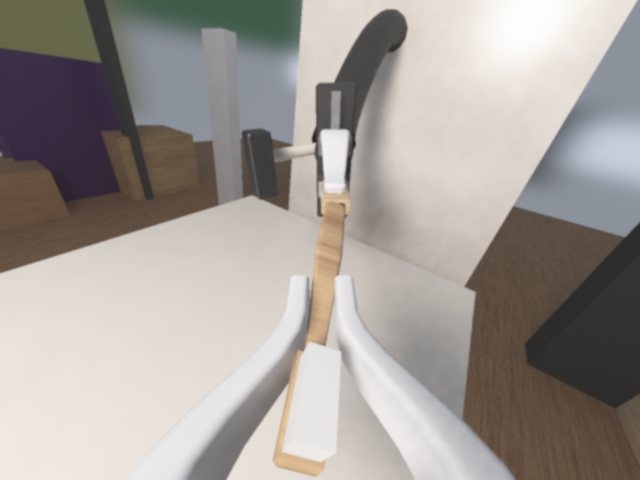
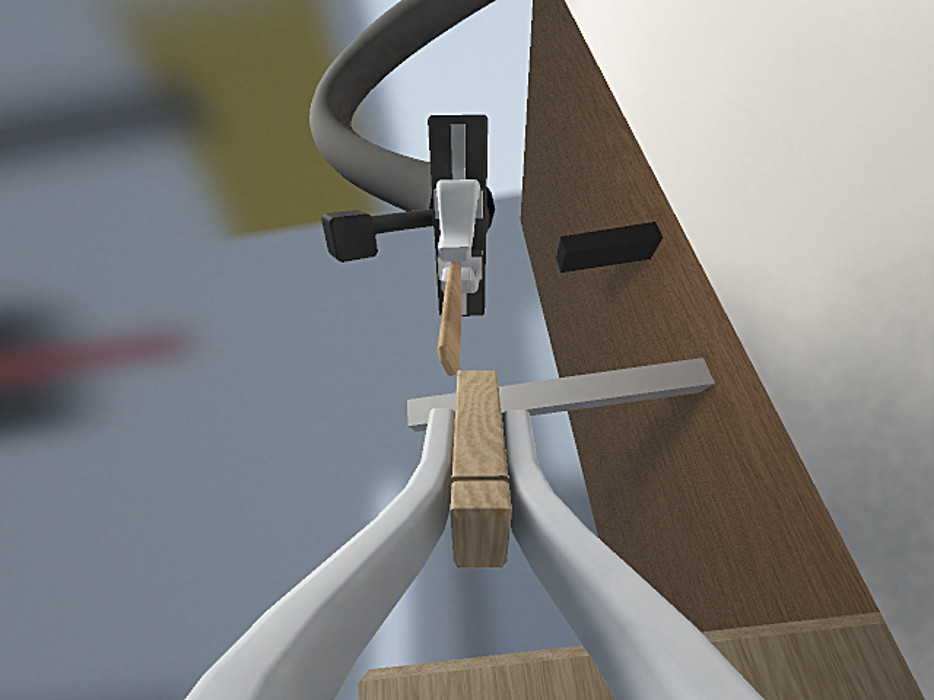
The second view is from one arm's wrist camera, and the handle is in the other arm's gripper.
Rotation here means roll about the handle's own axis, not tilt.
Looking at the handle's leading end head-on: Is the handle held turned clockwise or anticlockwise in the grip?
Anticlockwise

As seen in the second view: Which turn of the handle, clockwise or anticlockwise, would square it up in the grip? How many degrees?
Clockwise, 20°

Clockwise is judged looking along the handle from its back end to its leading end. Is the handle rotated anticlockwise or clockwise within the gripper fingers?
Clockwise
